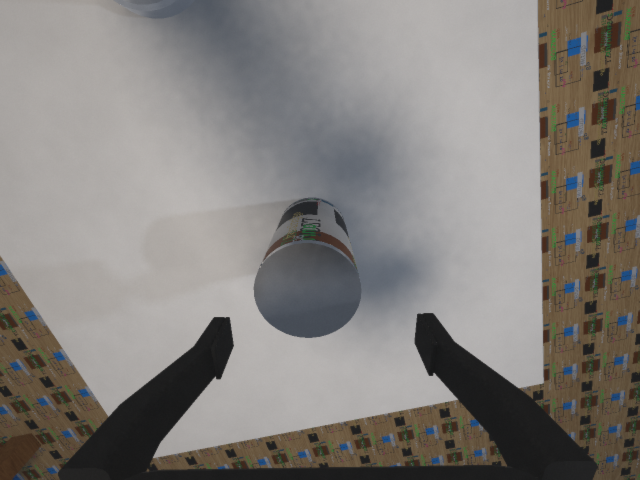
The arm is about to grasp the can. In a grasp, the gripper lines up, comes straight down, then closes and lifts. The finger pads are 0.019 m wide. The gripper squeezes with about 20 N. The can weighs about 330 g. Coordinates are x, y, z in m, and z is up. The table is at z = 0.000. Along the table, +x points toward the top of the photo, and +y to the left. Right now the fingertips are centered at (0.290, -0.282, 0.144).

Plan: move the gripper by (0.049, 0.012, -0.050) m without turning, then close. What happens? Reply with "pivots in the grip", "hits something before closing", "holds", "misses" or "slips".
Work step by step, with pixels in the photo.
Open fingertips: (227, 221) and (382, 218)
Their height above the table: 0.094 m
Way in: clear.
The fingers overlap it by 0.028 m from their tips.
They meet a corner or a slope.
That's too steep for friction to hold.
Answer: slips

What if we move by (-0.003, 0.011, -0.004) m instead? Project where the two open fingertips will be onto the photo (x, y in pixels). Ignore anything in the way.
(216, 331) and (394, 327)

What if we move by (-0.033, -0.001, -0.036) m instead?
(252, 338) and (397, 335)

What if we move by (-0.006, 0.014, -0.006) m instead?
(212, 334) and (388, 331)

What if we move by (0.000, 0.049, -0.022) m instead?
(164, 309) and (327, 306)
